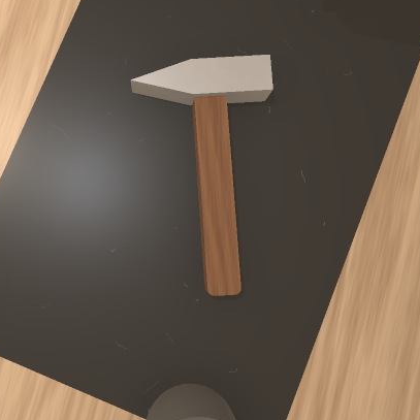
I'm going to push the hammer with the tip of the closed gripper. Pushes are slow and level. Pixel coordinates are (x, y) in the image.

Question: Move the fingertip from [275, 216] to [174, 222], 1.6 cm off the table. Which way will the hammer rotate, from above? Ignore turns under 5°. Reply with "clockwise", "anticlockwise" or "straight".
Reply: clockwise
